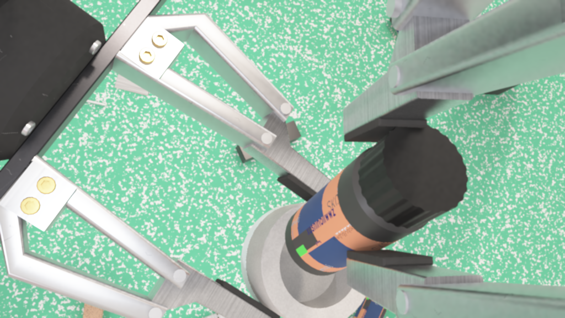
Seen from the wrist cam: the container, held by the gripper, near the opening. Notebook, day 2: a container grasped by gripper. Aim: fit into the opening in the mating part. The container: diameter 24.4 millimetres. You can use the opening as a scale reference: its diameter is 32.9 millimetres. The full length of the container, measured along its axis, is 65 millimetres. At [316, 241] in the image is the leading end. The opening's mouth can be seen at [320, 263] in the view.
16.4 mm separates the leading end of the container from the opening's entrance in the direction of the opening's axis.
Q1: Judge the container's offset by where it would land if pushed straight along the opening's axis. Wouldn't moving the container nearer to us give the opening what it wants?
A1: No
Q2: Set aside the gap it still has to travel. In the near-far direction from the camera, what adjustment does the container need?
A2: Move it farther from the camera.
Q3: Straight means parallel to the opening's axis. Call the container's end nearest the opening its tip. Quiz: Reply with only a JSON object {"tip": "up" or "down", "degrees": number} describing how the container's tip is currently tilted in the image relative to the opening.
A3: {"tip": "down", "degrees": 16}
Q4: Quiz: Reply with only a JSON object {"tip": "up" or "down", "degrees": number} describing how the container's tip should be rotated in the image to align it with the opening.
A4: {"tip": "up", "degrees": 16}
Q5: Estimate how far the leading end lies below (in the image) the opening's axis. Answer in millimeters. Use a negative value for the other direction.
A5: -7.6
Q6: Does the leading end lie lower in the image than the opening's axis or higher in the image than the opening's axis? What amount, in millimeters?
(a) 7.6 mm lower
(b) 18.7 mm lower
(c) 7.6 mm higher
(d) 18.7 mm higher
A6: c
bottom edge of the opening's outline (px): [317, 308]
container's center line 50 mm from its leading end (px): [392, 189]
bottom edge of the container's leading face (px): [317, 271]
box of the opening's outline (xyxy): [279, 219, 358, 308]
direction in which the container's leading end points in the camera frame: [-0.34, 0.41, 0.85]
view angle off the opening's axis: 25°
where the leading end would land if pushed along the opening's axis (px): [297, 240]
